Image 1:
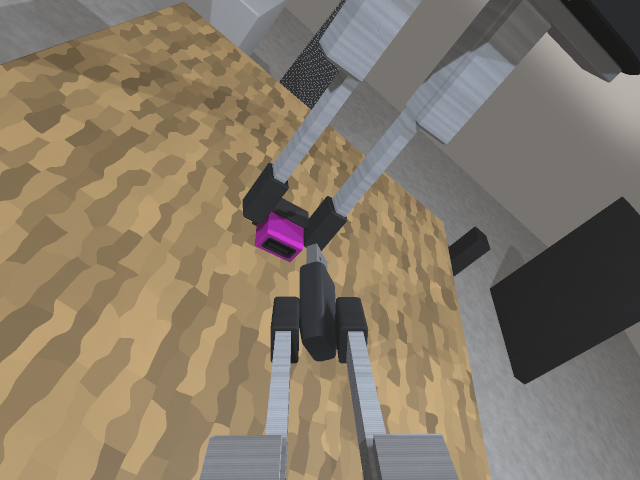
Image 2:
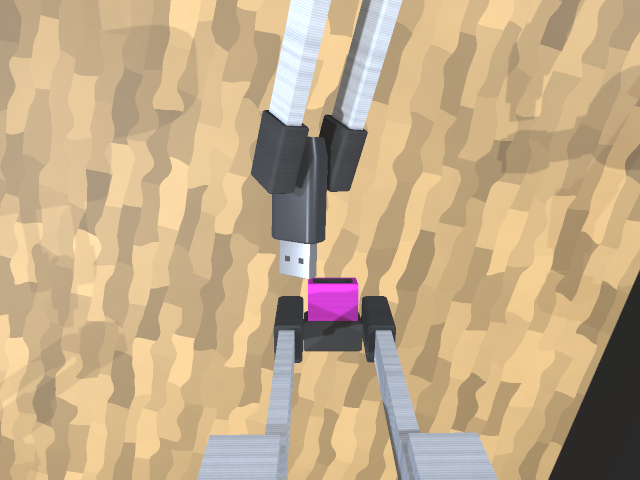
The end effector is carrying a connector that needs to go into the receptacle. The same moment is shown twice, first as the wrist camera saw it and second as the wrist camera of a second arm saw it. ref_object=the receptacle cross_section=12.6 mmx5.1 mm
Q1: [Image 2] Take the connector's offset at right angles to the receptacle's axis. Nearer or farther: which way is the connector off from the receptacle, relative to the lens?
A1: Nearer
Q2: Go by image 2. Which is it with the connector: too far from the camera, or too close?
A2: Too close to the camera, 9.7 mm.
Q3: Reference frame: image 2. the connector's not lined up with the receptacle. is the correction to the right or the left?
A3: to the right
